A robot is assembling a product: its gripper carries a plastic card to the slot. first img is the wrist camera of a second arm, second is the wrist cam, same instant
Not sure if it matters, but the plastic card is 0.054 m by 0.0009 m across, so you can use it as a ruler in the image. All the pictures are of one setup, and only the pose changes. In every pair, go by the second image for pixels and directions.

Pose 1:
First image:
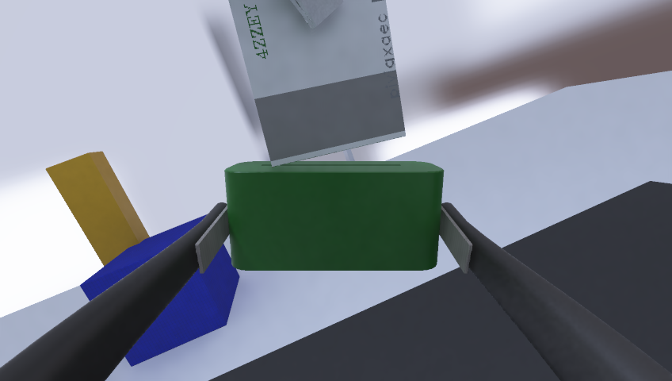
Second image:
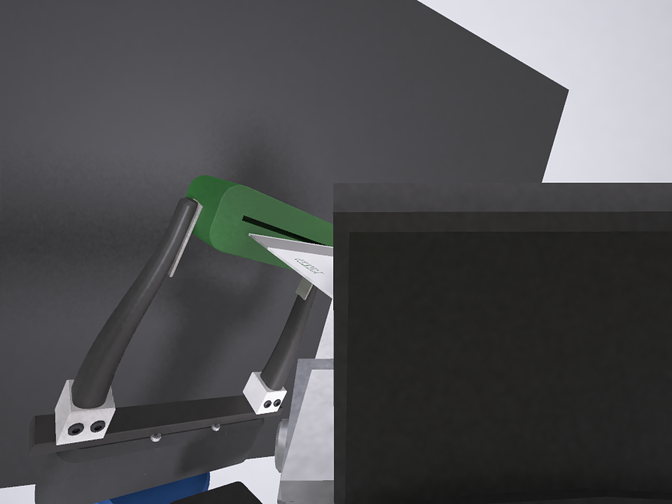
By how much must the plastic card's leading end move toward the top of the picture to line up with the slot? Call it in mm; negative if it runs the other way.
1.4
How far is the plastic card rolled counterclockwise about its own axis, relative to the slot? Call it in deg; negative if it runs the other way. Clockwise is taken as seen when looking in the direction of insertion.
10
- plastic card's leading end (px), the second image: (302, 242)
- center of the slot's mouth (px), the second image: (291, 235)
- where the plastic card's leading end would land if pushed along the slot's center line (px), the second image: (295, 240)
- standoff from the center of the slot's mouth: 5.7 mm

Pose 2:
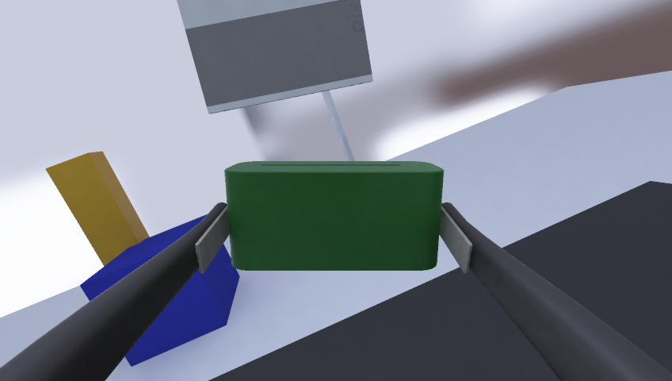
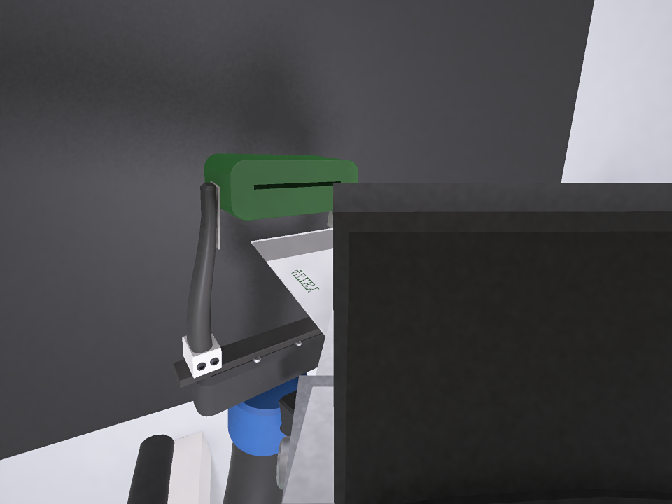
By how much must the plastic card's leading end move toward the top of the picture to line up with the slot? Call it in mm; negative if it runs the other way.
22.1
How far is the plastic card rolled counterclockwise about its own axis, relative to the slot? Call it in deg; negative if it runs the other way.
5
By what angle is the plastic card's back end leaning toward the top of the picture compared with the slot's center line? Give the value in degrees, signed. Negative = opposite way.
-5
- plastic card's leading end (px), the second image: (306, 232)
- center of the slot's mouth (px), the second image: (301, 185)
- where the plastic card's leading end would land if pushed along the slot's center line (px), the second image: (281, 221)
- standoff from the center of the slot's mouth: 24.6 mm

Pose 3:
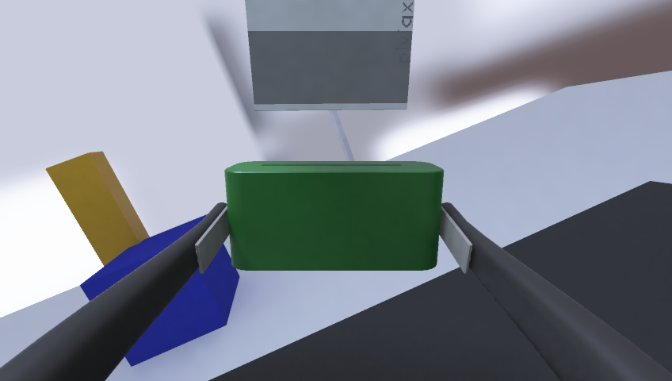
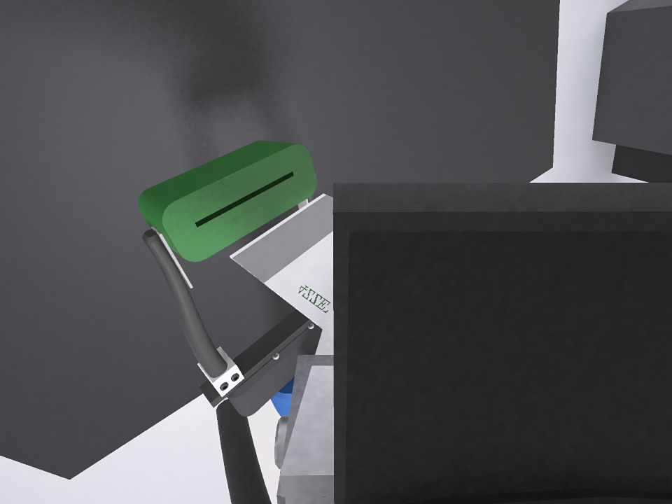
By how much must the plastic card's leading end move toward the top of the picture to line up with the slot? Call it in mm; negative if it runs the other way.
6.3
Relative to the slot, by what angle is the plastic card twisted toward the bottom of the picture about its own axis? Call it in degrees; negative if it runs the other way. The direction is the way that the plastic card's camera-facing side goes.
3
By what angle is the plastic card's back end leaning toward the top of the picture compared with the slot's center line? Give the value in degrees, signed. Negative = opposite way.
-5
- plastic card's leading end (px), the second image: (280, 222)
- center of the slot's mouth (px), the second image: (248, 197)
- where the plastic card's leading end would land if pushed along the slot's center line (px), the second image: (256, 213)
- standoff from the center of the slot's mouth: 21.0 mm

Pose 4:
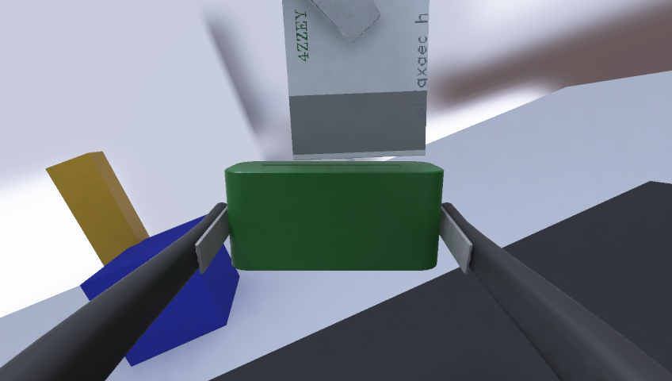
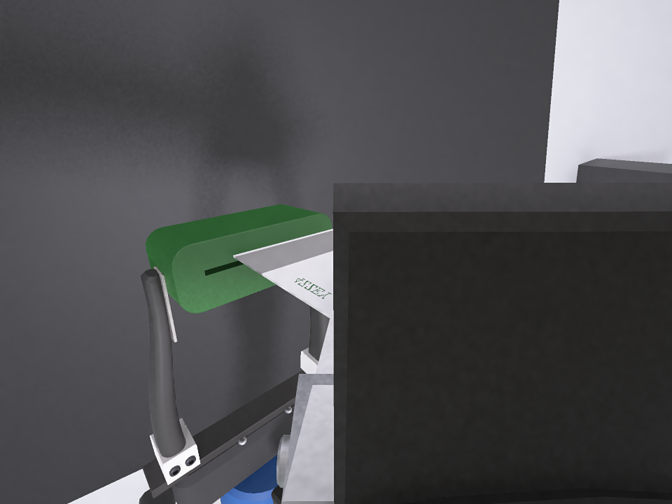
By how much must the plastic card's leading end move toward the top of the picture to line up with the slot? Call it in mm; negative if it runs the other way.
-9.9
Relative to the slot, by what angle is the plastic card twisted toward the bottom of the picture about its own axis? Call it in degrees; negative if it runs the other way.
0
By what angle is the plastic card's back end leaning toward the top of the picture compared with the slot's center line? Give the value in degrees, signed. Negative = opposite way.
-2
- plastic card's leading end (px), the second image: (287, 241)
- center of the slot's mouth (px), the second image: (264, 255)
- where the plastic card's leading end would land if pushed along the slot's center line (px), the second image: (284, 240)
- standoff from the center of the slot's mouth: 2.4 mm

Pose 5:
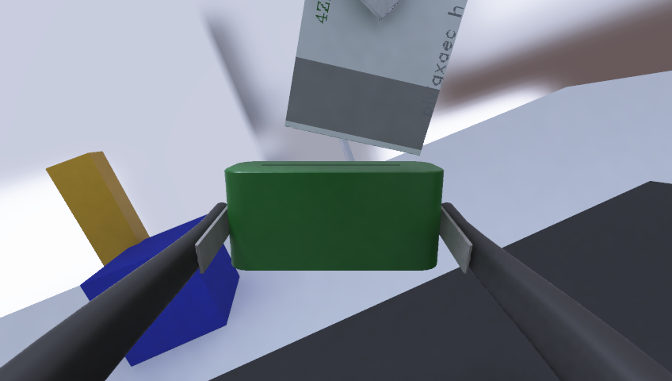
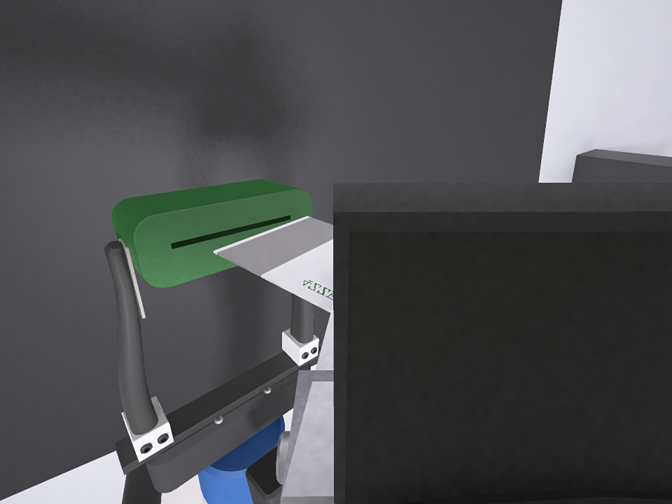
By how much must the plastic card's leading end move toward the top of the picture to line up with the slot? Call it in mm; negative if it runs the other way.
-4.7
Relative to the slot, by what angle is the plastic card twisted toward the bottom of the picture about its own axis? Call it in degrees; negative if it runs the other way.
-1
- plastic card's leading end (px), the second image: (266, 231)
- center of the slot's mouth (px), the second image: (238, 230)
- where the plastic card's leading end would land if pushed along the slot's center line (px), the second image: (255, 226)
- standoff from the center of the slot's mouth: 9.5 mm

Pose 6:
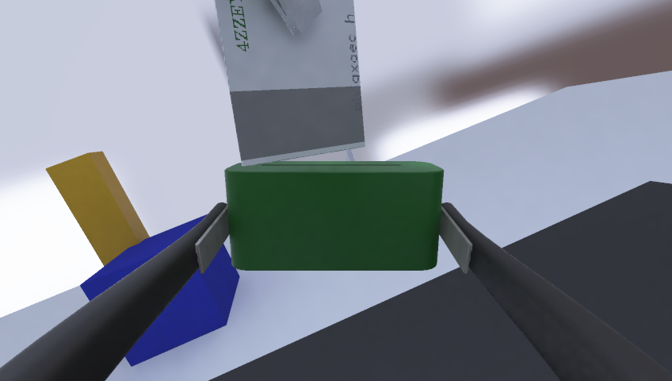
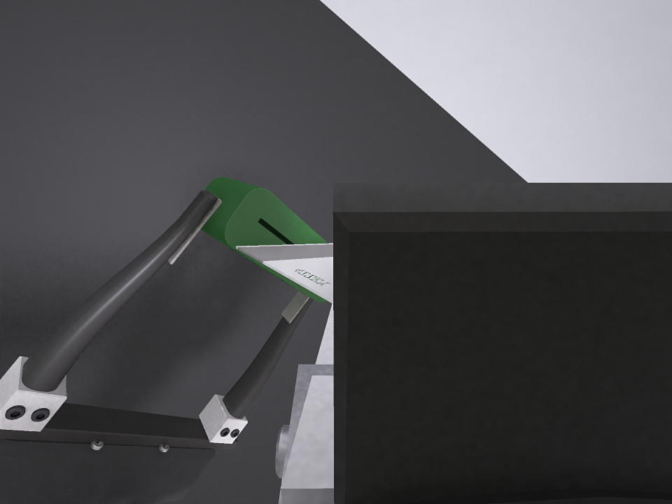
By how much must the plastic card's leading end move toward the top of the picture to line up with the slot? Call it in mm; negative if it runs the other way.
-0.5
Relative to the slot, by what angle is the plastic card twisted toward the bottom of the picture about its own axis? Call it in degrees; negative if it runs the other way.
33
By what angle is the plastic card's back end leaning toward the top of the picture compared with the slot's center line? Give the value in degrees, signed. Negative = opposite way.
1
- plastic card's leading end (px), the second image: (290, 245)
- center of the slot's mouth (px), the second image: (297, 249)
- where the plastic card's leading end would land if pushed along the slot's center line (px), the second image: (286, 243)
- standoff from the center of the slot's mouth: 3.8 mm
